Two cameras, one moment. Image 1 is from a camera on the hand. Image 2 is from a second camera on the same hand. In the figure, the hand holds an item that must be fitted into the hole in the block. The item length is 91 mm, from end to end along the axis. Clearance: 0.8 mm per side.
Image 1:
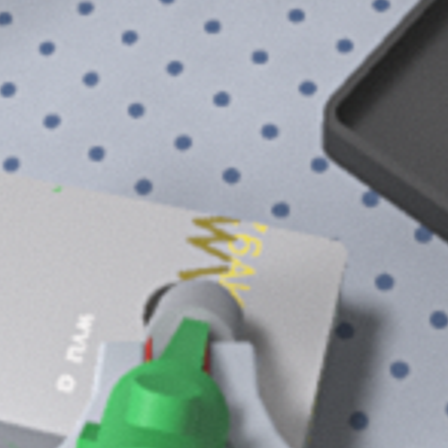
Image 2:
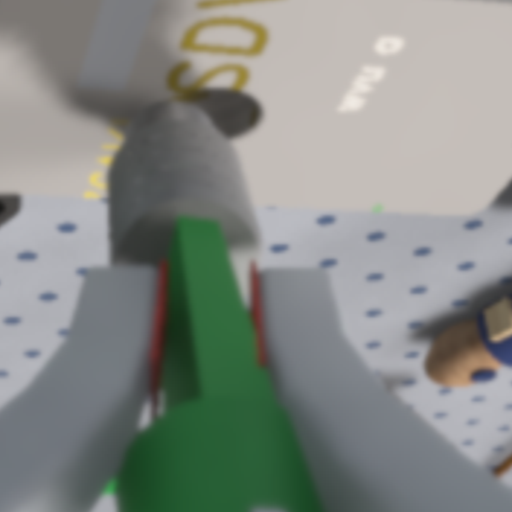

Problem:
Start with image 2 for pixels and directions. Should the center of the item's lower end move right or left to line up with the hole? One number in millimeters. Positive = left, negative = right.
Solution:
-5.1
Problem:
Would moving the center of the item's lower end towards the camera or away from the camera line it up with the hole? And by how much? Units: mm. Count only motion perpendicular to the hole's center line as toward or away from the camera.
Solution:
Away, 0.4 mm
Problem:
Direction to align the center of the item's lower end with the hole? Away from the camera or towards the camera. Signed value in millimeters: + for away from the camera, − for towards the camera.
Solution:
0.4
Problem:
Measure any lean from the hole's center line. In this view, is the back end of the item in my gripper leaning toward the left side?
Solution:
No
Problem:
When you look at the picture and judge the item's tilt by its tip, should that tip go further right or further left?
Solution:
The tip should go further right.
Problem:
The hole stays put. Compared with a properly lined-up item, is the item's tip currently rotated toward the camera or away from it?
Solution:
The tip is rotated 34° away from the camera.
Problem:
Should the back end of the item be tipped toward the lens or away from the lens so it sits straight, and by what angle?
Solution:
Away from the lens, 34°
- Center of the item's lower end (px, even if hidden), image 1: (204, 308)
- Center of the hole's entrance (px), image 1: (178, 314)
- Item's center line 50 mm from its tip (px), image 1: (177, 390)
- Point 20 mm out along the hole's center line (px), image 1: (168, 273)
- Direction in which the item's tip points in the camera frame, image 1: [0.10, -0.27, 0.96]
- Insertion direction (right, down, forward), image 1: [0.08, 0.32, 0.94]
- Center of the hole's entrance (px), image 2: (208, 118)
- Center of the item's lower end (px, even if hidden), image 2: (169, 142)
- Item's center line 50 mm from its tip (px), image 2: (206, 385)
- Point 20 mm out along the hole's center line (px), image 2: (223, 264)
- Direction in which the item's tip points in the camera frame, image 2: [-0.11, -0.39, 0.91]
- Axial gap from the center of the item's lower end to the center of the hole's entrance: 3.3 mm
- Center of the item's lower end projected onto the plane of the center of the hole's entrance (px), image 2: (168, 120)
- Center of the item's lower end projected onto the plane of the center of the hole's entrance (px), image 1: (205, 314)
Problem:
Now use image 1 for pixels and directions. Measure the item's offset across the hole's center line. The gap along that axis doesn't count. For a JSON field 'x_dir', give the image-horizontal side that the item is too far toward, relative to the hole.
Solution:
right
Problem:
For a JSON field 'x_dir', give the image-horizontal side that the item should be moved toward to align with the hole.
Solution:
left
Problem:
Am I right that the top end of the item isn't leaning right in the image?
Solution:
Yes
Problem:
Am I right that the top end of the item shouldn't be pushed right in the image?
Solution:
No
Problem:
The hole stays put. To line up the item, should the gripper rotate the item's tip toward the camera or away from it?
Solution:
Rotate the tip 33° toward the camera.
